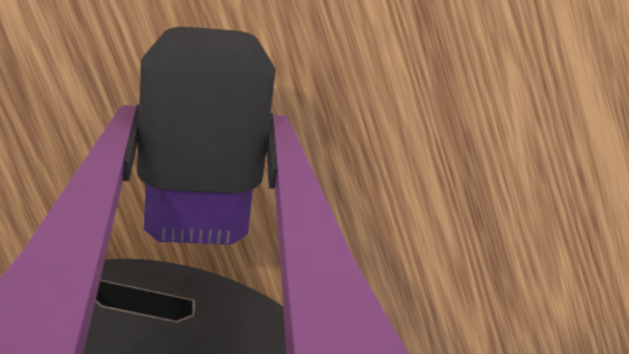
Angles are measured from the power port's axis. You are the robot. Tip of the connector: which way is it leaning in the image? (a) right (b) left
a

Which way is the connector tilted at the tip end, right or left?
Right

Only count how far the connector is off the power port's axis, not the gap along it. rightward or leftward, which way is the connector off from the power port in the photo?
rightward

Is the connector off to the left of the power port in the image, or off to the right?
It's off to the right.

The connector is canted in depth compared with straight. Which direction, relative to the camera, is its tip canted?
Away from the camera

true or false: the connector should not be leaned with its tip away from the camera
true
